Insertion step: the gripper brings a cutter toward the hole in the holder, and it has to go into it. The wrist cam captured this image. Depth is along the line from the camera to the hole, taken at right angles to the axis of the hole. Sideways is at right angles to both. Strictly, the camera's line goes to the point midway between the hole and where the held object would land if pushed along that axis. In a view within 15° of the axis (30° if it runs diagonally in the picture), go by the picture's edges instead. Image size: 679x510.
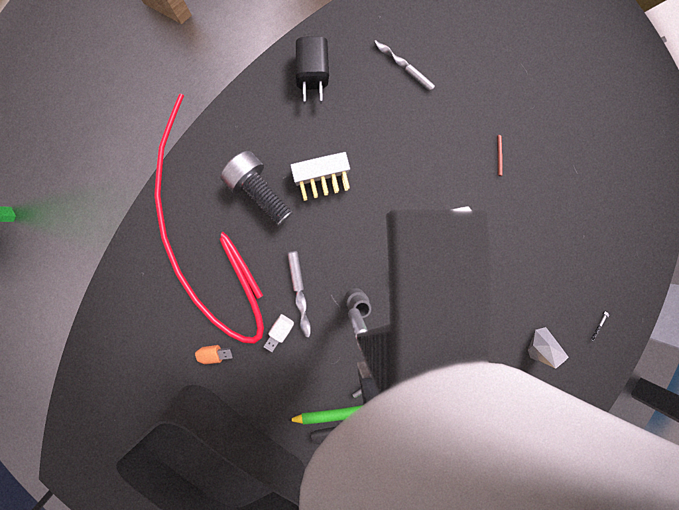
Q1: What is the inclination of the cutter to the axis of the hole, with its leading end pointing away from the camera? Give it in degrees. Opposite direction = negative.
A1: -11

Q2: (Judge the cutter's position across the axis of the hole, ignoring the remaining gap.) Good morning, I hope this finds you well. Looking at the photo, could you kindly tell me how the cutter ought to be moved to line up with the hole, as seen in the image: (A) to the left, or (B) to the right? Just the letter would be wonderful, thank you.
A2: B

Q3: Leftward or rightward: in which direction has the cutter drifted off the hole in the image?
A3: Leftward

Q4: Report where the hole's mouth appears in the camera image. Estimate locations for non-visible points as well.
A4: [362, 309]

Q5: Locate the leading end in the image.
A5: [353, 312]

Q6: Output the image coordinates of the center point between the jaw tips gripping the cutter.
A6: [366, 352]

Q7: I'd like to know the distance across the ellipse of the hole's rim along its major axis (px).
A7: 14 px

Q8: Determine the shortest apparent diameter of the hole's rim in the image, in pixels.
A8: 13 px

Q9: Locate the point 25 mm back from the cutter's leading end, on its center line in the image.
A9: [360, 331]

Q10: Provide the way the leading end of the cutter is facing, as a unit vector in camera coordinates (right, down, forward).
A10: [-0.12, -0.26, 0.96]

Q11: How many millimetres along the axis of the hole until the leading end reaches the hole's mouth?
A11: 0.8 mm

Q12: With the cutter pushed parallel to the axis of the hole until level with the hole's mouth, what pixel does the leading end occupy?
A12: [353, 312]

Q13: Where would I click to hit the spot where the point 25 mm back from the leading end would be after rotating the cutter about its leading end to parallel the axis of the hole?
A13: [359, 324]
